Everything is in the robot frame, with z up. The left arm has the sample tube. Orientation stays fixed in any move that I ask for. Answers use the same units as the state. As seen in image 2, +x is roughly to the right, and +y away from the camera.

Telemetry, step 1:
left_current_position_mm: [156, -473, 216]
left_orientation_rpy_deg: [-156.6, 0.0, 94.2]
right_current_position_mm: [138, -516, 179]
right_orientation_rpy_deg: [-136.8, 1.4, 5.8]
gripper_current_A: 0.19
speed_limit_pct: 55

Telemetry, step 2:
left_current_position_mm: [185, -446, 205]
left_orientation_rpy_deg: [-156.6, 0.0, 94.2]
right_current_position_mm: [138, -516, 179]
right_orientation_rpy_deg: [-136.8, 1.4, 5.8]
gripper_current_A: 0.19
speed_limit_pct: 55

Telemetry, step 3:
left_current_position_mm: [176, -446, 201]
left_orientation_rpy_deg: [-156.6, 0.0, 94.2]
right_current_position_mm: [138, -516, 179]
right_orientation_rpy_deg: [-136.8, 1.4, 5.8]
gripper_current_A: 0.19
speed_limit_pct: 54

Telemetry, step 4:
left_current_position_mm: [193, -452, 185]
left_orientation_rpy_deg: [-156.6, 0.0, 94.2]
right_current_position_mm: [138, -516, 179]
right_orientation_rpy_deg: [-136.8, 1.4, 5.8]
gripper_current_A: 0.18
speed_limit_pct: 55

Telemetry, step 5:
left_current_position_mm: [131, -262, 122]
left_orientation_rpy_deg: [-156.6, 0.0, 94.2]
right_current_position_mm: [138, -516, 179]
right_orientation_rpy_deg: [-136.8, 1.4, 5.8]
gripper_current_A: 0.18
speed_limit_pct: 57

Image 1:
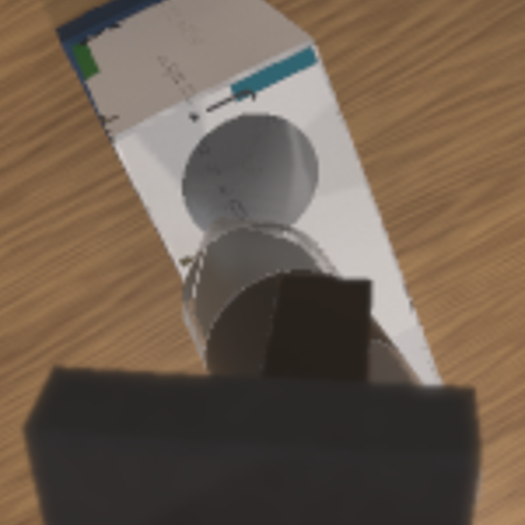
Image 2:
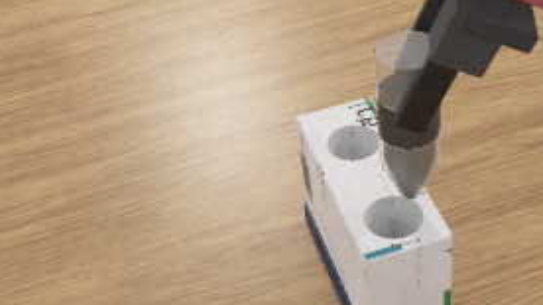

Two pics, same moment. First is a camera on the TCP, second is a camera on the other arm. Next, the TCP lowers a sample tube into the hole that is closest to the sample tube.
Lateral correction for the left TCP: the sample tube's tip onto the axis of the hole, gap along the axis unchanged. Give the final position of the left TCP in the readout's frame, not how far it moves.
[125, -269, 122]
